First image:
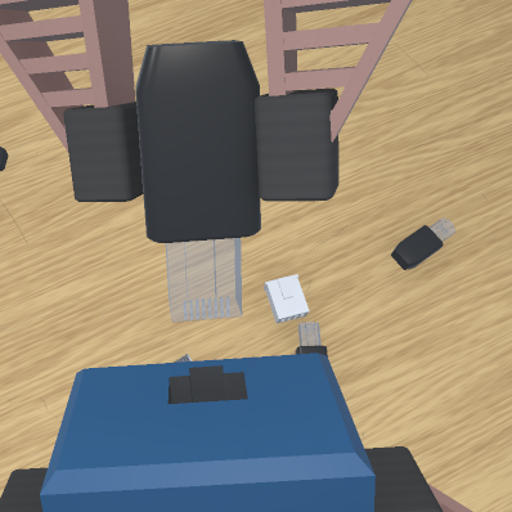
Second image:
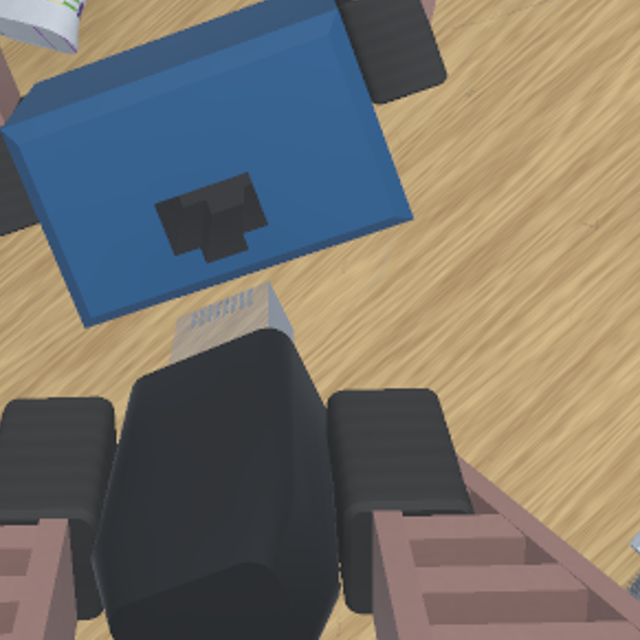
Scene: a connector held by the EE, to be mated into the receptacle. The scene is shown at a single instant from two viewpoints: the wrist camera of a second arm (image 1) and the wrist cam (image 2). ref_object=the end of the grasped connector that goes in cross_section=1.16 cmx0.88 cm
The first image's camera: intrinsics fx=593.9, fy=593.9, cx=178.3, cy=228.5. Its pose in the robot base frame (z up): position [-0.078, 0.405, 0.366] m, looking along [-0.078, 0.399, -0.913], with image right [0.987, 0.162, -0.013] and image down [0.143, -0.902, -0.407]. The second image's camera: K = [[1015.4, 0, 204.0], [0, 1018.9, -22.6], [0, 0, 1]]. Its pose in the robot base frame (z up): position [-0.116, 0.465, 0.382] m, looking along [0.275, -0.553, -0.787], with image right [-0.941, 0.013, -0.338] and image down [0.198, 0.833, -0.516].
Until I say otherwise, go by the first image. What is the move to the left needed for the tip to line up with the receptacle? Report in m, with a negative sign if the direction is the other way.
0.0006

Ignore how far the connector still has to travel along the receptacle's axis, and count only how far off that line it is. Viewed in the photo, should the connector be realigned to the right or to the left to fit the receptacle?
Left

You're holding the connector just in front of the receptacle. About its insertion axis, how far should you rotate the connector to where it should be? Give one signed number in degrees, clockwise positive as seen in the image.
+5°

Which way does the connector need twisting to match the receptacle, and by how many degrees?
Clockwise, 5°

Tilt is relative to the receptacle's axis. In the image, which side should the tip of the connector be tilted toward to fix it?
Right

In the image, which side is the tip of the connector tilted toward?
Left

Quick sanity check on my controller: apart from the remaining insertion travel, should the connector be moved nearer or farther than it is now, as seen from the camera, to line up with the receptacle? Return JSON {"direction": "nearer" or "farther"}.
{"direction": "nearer"}

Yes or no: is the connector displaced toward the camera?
No

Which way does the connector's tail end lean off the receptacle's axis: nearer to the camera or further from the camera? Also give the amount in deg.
1° further

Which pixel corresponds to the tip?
(204, 311)

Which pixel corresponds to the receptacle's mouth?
(207, 387)

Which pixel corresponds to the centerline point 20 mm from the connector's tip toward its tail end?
(200, 197)

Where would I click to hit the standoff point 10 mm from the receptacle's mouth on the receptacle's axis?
(202, 332)

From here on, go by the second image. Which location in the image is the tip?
(235, 322)

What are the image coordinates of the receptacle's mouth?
(211, 214)

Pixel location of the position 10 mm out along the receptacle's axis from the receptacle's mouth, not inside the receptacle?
(207, 251)

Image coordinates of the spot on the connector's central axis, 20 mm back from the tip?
(226, 434)

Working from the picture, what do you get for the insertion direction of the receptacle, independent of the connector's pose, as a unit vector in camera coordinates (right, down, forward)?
[0.05, -0.18, 0.98]

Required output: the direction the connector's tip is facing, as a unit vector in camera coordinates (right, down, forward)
[0.07, -0.20, 0.98]

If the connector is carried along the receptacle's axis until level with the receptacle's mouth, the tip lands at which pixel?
(236, 289)

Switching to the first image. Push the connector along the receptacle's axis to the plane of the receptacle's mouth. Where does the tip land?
(208, 352)
